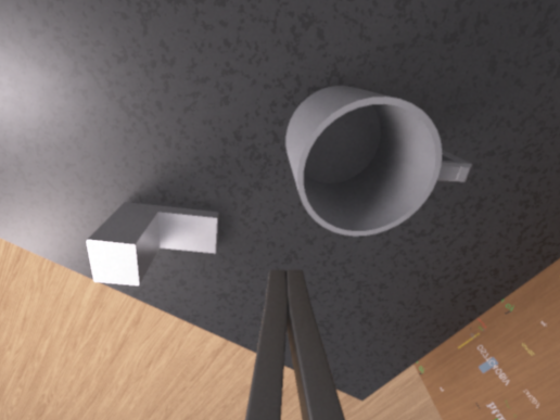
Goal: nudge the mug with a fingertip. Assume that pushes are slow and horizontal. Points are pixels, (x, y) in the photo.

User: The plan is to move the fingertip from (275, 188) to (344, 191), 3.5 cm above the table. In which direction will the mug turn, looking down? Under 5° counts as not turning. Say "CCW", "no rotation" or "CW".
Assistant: CCW
